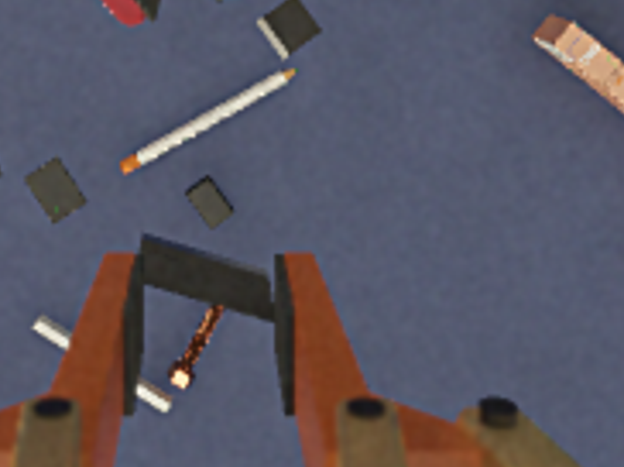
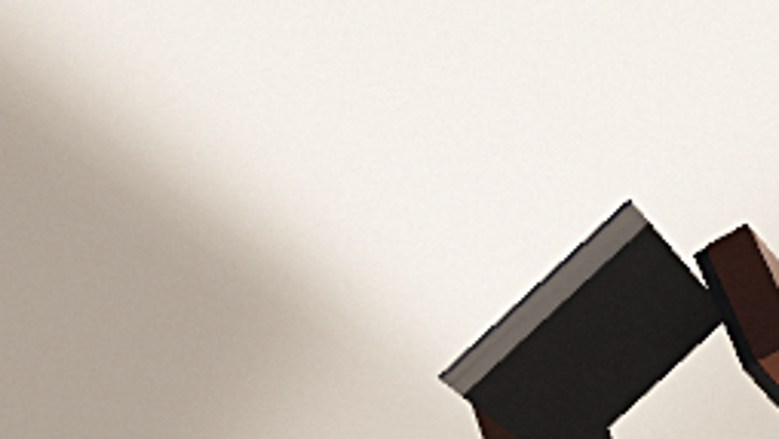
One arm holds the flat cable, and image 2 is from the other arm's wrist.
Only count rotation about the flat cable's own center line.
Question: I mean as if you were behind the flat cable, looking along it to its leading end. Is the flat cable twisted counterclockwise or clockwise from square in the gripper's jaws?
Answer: clockwise
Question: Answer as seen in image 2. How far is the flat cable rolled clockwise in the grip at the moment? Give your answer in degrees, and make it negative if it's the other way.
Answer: -17
